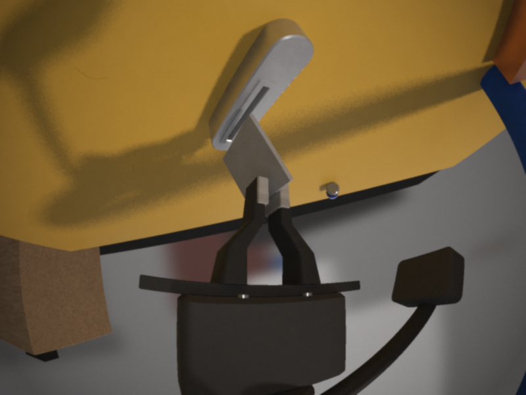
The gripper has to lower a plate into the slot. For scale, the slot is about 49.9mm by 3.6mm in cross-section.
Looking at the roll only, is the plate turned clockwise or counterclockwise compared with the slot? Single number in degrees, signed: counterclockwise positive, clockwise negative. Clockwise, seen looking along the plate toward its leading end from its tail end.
5
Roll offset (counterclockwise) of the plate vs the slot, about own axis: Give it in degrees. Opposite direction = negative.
5
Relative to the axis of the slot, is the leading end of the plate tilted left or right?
left
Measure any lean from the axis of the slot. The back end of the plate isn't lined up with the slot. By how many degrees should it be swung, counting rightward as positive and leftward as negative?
-17°
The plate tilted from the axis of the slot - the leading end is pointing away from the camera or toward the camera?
toward
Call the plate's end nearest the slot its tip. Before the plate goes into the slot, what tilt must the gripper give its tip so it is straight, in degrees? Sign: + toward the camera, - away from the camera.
-10°
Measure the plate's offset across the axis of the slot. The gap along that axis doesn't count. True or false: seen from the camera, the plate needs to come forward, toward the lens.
True
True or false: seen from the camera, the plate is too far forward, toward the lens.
False
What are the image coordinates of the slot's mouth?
(245, 116)
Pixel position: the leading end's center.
(235, 139)
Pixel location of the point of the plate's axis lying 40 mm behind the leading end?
(267, 194)
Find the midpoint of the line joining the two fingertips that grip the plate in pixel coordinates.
(266, 186)
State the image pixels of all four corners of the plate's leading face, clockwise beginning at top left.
(248, 114), (252, 113), (225, 157), (222, 159)
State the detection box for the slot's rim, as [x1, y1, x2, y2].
[226, 86, 269, 140]
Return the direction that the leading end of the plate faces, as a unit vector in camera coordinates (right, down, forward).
[-0.50, -0.86, 0.11]
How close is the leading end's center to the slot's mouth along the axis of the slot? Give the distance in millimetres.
5.9 mm
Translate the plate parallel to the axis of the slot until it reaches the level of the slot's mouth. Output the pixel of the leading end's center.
(233, 131)
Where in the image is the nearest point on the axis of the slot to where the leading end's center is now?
(246, 124)
